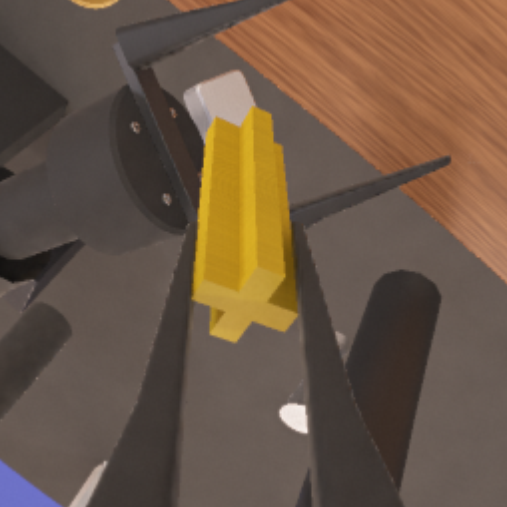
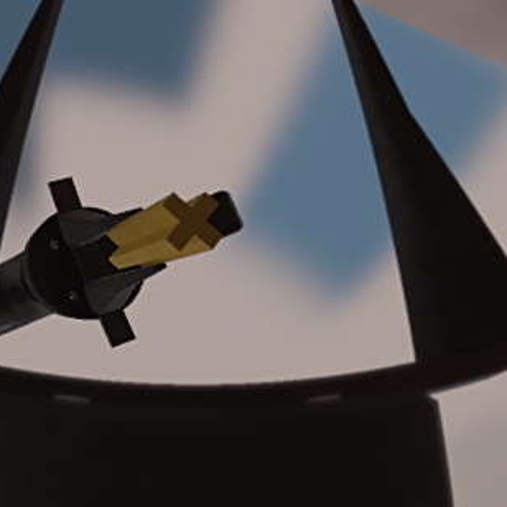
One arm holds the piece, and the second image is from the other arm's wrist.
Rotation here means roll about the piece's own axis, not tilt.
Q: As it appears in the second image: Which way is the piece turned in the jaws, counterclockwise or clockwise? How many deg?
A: Counterclockwise, 27°

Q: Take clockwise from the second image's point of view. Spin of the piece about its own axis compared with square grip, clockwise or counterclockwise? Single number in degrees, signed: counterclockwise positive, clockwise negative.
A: 27
